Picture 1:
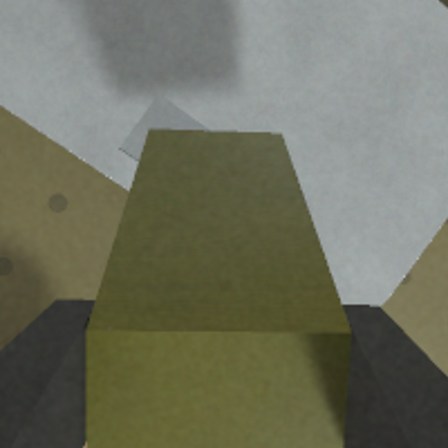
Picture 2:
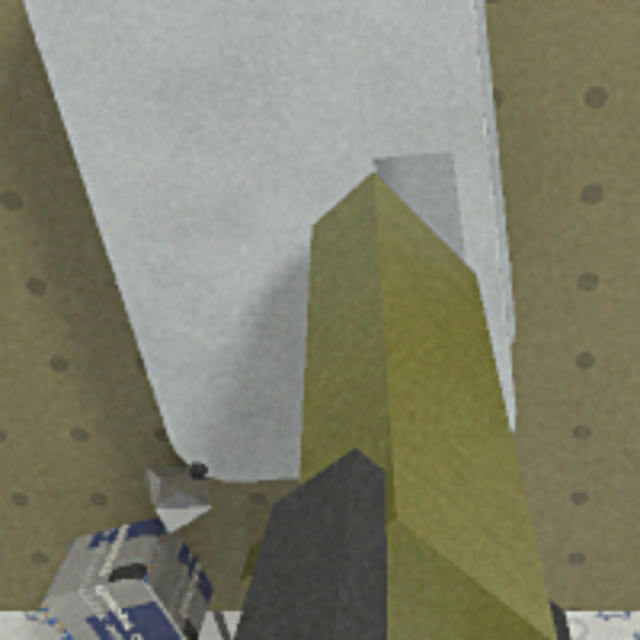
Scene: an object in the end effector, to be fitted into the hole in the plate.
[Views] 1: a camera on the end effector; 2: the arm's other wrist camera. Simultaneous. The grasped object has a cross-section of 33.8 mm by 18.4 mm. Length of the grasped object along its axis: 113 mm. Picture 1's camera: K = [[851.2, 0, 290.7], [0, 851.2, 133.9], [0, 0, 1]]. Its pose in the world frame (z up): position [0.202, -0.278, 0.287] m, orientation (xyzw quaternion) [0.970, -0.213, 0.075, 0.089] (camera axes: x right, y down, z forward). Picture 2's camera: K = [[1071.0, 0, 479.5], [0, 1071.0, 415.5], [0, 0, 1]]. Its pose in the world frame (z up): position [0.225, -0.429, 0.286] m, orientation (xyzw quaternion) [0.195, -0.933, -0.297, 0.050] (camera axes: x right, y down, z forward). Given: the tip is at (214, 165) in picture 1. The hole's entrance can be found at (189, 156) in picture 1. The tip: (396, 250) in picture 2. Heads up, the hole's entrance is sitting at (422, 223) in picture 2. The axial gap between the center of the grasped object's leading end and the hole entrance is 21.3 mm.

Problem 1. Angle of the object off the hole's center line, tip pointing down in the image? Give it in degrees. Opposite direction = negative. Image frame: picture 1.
-5
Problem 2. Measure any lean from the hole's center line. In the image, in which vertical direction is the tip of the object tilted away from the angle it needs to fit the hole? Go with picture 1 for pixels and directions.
Up
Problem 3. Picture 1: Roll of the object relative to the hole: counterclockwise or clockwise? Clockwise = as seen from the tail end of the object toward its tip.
counterclockwise
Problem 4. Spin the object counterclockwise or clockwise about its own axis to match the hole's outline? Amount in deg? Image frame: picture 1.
clockwise, 34°
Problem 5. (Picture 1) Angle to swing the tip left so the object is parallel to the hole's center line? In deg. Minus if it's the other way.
5
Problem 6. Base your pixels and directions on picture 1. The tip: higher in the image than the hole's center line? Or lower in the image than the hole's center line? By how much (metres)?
higher, 0.0009 m
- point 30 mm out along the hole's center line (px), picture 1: (196, 176)
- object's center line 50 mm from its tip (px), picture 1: (215, 231)
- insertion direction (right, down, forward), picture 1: [-0.18, -0.14, 0.97]
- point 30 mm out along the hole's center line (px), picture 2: (412, 282)
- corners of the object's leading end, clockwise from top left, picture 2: (311, 225), (373, 170), (476, 274), (416, 323)
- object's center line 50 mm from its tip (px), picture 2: (407, 372)
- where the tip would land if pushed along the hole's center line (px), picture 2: (403, 210)
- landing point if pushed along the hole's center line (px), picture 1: (207, 152)
